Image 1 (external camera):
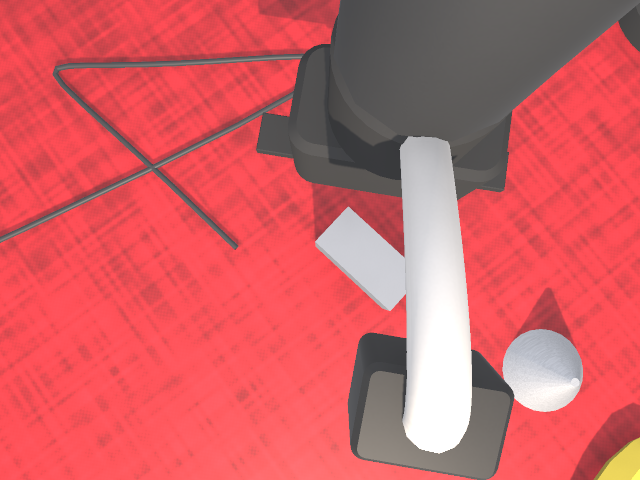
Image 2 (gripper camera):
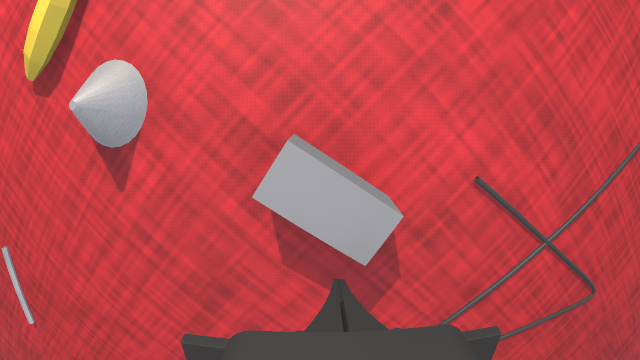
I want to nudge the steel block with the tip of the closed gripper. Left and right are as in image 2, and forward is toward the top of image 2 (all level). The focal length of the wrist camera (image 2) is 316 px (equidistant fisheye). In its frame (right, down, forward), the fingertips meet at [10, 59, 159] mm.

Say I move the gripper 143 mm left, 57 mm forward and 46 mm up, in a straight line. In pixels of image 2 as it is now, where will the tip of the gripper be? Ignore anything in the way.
[30, 208]

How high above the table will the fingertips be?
65 mm

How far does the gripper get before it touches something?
All the way

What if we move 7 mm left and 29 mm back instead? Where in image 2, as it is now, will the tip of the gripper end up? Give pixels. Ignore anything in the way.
[325, 332]

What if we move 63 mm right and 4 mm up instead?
[452, 288]

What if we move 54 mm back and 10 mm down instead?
[335, 350]

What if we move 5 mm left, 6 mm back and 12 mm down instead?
[328, 287]

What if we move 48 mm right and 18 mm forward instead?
[429, 257]

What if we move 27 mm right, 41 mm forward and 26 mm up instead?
[408, 240]
